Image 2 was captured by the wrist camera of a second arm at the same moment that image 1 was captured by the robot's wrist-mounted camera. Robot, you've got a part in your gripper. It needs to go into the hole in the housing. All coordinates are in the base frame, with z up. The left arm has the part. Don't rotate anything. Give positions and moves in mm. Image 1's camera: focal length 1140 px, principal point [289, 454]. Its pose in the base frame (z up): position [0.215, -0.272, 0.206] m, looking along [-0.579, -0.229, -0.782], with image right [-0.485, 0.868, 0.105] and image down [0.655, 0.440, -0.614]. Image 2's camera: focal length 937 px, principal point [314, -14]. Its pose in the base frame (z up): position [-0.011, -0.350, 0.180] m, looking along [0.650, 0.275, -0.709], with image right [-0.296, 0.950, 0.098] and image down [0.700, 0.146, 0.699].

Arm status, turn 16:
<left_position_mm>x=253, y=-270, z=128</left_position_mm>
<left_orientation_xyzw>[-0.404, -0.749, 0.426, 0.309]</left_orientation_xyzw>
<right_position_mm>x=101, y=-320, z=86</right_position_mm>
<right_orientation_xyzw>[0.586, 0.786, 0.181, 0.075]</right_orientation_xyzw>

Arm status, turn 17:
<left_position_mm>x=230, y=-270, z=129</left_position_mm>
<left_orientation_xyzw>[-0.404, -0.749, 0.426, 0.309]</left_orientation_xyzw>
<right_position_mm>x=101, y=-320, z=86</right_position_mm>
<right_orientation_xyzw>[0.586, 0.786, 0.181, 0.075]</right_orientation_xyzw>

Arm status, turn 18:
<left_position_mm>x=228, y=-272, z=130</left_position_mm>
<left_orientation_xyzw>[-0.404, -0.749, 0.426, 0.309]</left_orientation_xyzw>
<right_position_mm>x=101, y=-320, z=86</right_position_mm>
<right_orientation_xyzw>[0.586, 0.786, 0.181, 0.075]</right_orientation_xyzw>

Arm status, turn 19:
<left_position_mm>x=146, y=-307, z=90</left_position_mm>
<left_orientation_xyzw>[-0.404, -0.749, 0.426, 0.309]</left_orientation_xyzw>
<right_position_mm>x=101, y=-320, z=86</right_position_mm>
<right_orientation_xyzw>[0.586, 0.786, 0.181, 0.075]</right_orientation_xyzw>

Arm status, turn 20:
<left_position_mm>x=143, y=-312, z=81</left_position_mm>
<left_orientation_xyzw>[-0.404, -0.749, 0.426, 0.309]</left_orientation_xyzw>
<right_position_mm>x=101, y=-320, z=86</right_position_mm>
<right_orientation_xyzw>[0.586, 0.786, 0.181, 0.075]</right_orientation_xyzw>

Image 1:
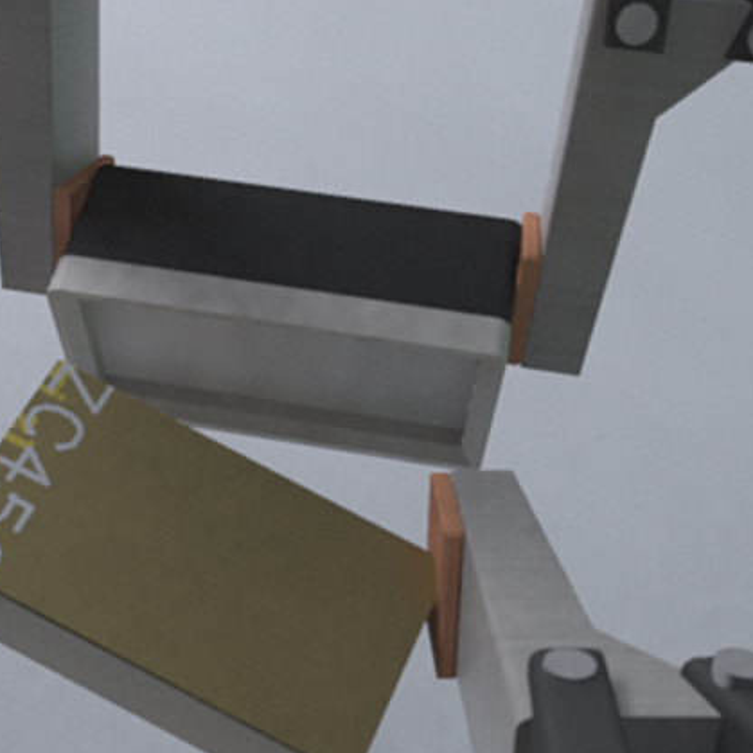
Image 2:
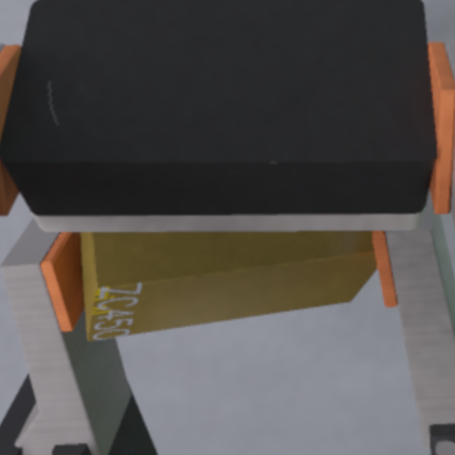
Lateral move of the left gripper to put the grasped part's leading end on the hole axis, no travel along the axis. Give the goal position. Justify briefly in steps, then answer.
Now at x=143, y=-312, z=81
Move by x=0, y=0, z=-3
x: 143 + 0 = 143
y: -312 + 0 = -312
z: 81 - 3 = 78
So: x=143, y=-312, z=78
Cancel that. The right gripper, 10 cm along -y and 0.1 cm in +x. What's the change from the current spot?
x=1, y=-100, z=0
